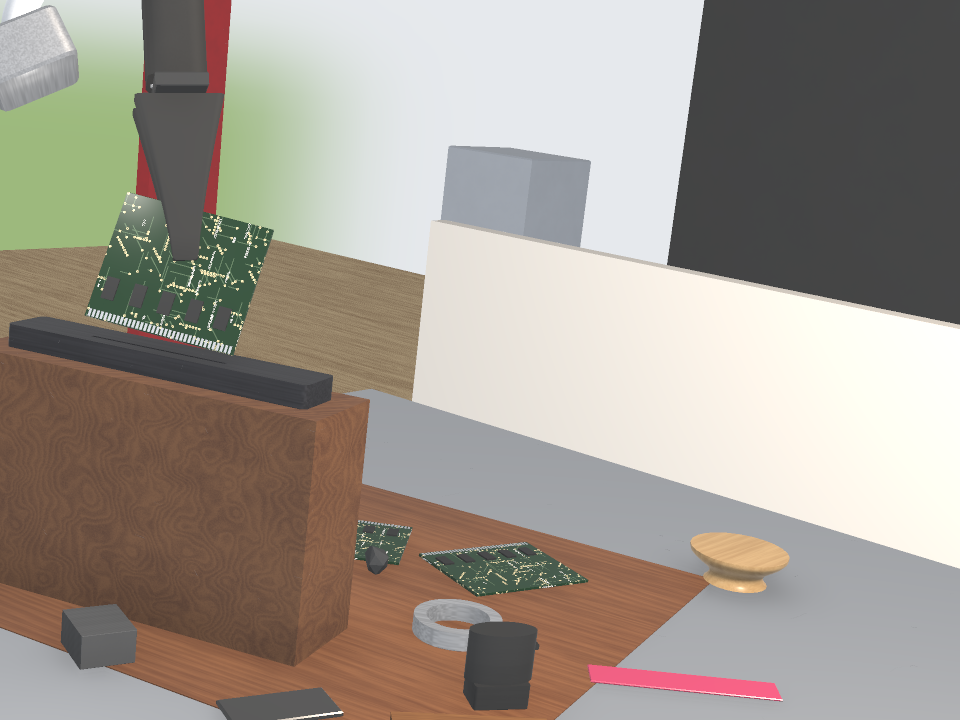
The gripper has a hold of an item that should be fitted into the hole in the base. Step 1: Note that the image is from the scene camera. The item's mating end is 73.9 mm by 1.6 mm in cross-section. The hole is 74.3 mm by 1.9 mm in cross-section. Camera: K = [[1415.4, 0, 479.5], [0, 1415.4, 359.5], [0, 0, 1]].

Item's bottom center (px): (158, 335)
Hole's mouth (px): (157, 349)
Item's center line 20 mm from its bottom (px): (171, 295)
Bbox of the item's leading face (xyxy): [87, 316, 230, 355]
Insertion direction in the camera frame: [-0.11, 0.97, 0.21]
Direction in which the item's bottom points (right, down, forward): [-0.28, 0.94, -0.18]
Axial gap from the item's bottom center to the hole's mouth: 9 mm
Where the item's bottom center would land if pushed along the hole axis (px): (157, 355)
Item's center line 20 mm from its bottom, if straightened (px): (161, 293)
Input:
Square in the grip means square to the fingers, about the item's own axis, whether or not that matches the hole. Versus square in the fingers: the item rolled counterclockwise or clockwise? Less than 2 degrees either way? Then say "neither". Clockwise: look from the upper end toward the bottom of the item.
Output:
Clockwise
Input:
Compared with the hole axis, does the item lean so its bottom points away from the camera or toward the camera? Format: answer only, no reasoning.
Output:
Toward
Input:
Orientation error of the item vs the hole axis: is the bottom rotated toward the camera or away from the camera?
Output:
Toward
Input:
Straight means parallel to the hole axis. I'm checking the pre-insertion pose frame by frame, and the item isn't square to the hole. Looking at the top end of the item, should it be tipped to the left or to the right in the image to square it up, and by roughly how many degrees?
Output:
To the left, about 14°
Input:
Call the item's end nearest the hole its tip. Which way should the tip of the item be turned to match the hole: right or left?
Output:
Right
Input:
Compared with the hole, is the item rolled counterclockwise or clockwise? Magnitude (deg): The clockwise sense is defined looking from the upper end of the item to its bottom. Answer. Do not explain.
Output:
Counterclockwise, 12 degrees
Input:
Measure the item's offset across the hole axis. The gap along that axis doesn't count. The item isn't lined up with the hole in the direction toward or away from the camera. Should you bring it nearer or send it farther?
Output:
Farther
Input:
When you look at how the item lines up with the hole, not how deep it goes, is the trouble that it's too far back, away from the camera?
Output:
No
